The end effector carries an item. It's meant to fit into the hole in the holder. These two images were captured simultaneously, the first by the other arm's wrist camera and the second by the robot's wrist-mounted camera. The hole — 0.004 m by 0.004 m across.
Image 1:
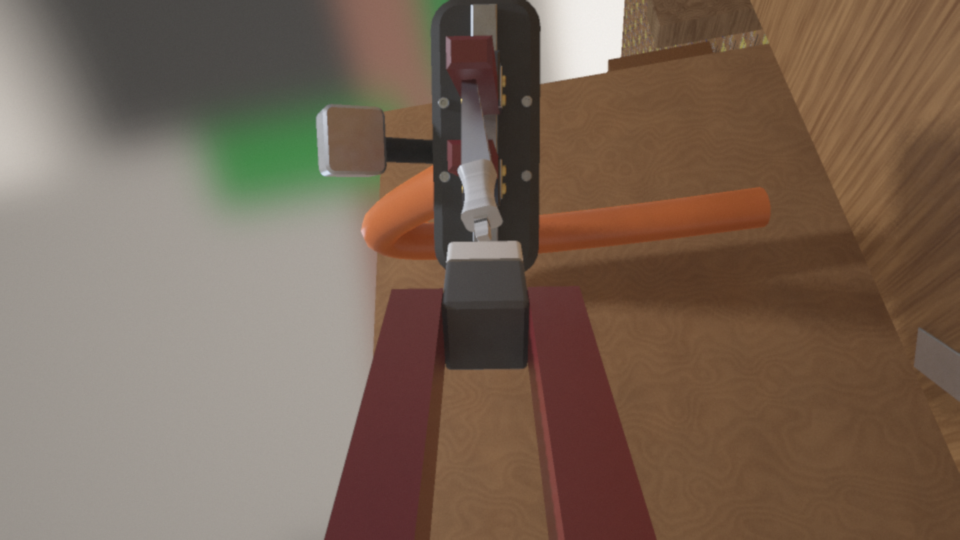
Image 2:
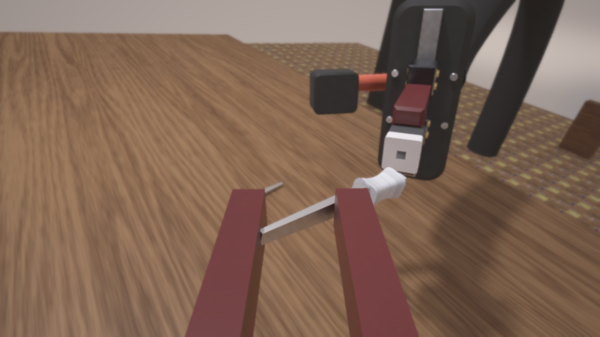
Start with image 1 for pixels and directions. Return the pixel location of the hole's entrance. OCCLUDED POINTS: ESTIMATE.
(484, 273)
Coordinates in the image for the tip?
(483, 238)
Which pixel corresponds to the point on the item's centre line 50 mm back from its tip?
(471, 109)
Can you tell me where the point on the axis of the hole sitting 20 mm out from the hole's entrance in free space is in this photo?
(484, 233)
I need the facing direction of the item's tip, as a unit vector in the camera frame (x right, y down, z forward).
[0.07, 0.83, -0.55]
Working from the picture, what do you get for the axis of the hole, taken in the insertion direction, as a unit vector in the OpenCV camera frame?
[0.00, 0.50, -0.87]
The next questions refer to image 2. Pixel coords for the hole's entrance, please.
(400, 155)
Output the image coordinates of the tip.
(401, 178)
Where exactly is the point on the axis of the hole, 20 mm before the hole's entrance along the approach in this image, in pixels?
(394, 173)
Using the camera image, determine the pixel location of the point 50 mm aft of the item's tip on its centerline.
(302, 220)
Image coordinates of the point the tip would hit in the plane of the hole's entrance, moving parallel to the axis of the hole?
(408, 156)
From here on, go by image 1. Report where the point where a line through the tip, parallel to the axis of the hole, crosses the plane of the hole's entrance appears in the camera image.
(484, 285)
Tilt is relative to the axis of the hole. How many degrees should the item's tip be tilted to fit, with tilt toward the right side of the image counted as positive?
-4°
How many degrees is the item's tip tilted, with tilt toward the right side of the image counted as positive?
4°
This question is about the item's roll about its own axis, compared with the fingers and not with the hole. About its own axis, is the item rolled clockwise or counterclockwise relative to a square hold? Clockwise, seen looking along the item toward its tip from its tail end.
Clockwise
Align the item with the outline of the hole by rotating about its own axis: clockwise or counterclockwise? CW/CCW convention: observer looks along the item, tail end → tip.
Counterclockwise
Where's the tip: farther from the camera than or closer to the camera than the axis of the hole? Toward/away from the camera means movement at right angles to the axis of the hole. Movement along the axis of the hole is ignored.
Farther
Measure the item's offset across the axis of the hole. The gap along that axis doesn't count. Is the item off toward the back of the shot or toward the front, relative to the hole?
Toward the back
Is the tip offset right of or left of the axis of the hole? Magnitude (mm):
0 mm
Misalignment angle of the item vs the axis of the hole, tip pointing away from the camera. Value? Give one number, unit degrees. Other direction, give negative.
+27
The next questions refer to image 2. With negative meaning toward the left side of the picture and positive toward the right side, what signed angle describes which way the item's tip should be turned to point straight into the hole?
-27°
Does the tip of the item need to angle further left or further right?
Further left
